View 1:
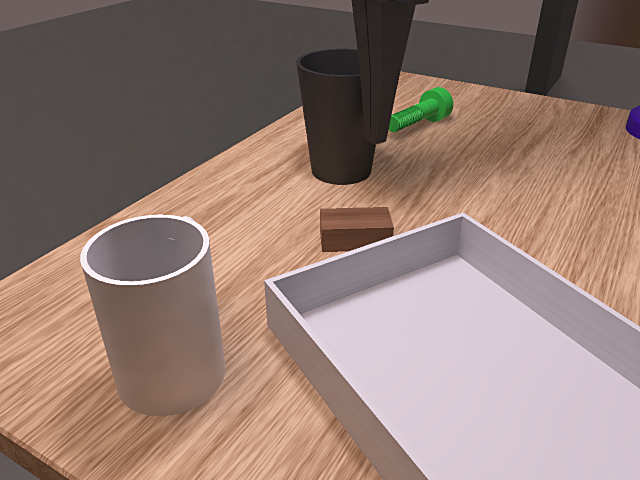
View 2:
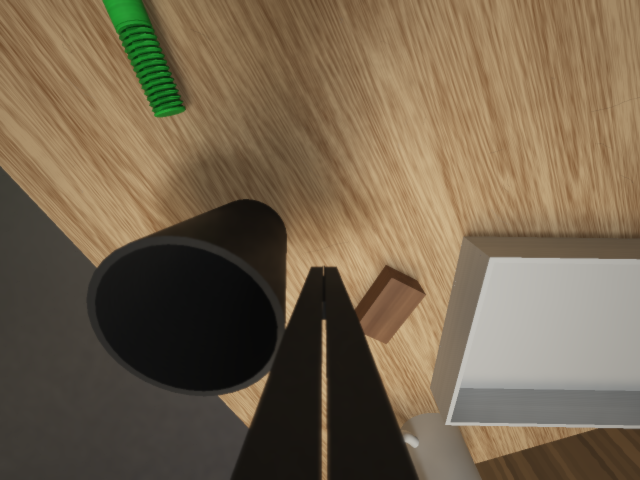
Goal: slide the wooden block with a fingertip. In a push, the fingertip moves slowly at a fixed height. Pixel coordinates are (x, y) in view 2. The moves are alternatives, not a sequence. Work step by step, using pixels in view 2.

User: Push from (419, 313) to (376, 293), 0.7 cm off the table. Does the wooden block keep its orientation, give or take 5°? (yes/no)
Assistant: Center of mass: (386, 304)
Looking along the push, its line passes 0.5 cm right of the center of mass.
Pushing on the right turns it counterclockwise.
Answer: no

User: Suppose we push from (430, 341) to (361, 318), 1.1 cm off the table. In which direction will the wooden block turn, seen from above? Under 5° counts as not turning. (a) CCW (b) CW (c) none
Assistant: Center of mass: (386, 304)
Looking along the push, its line passes 2.1 cm left of the center of mass.
Pushing on the left turns it clockwise.
Answer: b

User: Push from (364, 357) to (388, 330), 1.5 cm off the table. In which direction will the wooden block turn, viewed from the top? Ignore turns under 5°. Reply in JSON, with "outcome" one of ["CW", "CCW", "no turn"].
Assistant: Center of mass: (386, 304)
Looking along the push, its line passes 1.5 cm right of the center of mass.
Pushing on the right turns it counterclockwise.
Answer: {"outcome": "CCW"}

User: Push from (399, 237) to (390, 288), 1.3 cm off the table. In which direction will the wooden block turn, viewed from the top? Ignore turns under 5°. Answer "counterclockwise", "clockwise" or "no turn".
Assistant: Center of mass: (386, 304)
The line of the push goes through the center of mass.
That leaves almost no lever to turn it.
Answer: no turn
